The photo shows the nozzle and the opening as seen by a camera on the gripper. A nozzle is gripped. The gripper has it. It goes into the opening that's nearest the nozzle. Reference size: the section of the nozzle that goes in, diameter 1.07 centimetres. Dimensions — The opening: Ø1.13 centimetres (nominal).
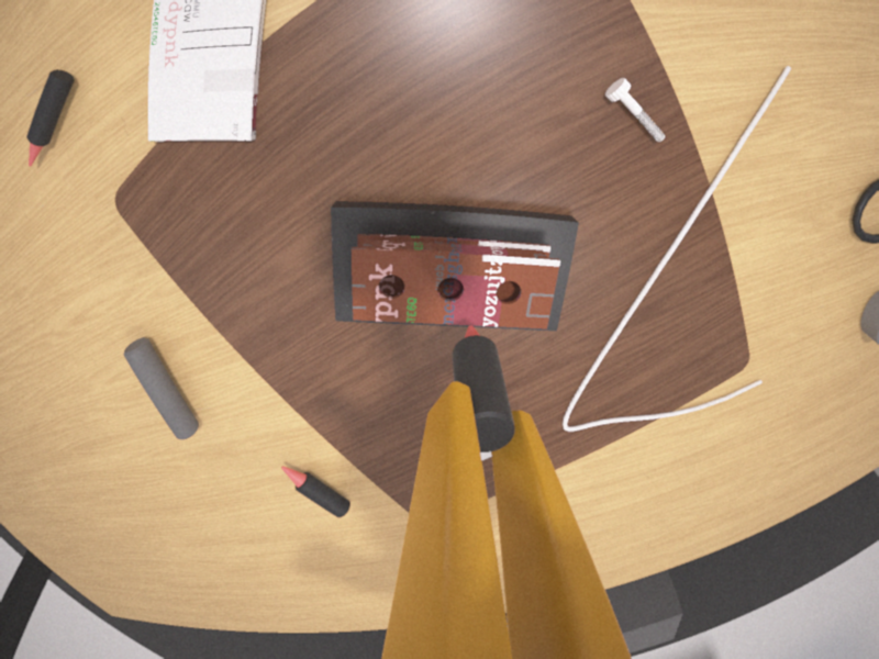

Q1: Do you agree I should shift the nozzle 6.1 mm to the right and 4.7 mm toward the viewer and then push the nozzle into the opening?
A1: No. That move goes the wrong way. Shift the nozzle 6.1 mm to the left and 4.7 mm toward the viewer. Then guide it straight in.
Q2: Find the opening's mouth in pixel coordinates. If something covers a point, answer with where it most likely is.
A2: (450, 289)
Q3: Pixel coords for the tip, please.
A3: (470, 327)
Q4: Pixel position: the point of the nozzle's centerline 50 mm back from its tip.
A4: (484, 416)
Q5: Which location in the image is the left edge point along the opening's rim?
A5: (437, 291)
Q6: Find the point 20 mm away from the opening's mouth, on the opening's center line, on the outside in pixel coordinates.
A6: (452, 312)
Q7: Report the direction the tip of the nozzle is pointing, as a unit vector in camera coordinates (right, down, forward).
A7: [-0.02, -0.51, 0.86]
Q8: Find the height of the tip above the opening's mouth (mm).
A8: 25.6 mm
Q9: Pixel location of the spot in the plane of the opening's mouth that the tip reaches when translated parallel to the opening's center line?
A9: (466, 297)
